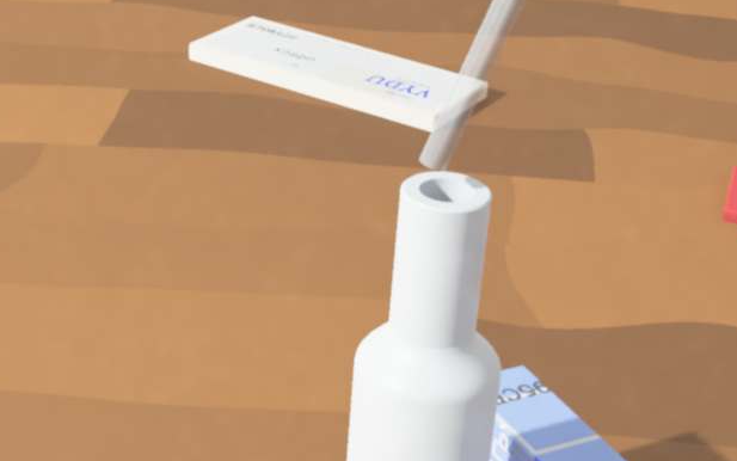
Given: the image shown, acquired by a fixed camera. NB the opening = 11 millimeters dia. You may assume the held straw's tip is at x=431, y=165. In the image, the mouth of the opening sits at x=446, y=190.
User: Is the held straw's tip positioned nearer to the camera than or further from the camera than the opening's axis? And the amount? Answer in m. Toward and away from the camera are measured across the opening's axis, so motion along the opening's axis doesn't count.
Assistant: 0.0007 m nearer
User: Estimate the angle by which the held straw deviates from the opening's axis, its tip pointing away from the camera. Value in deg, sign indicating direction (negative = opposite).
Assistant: -8
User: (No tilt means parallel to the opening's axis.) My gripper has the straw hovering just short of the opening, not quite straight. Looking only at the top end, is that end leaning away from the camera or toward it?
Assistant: Away from the camera.
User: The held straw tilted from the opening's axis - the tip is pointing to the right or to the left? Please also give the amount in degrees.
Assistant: 19° left
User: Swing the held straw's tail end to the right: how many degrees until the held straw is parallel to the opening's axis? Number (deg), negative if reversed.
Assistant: -19
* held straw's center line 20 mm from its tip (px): x=475, y=72
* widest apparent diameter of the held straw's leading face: 27 px
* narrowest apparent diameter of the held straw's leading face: 8 px
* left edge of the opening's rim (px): x=418, y=187
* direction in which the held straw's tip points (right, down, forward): [-0.41, 0.84, 0.35]
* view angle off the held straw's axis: 74°
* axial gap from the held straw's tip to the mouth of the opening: 0.0054 m
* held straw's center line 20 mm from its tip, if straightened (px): x=441, y=67
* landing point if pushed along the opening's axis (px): x=429, y=190
